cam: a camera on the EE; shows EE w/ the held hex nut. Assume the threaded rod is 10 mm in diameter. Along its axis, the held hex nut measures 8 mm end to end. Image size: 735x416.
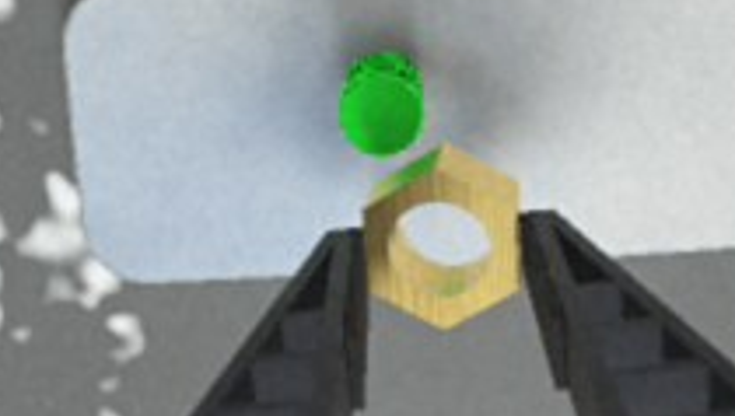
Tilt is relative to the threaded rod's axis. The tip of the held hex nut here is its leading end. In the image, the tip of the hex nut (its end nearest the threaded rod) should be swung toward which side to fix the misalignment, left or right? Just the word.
left
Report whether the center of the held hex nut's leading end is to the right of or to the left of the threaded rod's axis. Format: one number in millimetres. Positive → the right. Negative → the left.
+7.4
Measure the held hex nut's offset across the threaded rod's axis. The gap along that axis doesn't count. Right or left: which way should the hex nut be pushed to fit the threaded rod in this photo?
It should be pushed to the left.
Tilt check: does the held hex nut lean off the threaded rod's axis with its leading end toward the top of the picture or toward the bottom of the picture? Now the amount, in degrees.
6 degrees up
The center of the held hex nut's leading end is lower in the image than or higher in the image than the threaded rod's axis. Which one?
lower
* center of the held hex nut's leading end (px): [450, 220]
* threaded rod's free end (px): [381, 116]
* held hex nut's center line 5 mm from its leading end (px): [444, 237]
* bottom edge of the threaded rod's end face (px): [382, 157]
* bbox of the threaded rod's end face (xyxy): [339, 74, 423, 157]
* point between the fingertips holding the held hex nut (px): [443, 251]
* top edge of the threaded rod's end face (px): [381, 74]
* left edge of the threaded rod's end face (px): [339, 116]
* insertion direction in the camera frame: [-0.06, -0.21, 0.98]
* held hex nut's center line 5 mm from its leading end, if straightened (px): [451, 233]
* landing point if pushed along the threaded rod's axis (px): [447, 204]
